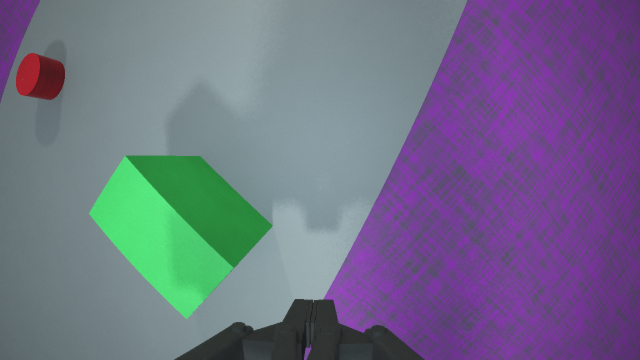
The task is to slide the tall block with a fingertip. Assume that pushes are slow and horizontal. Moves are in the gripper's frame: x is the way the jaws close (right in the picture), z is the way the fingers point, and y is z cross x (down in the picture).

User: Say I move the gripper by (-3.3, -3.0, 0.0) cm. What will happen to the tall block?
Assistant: It slides, and turns counterclockwise by about 10° (seen from above).

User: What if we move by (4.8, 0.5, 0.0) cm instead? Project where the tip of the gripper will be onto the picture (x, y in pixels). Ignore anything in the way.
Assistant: (433, 318)

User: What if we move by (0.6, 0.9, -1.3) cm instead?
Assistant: (329, 347)
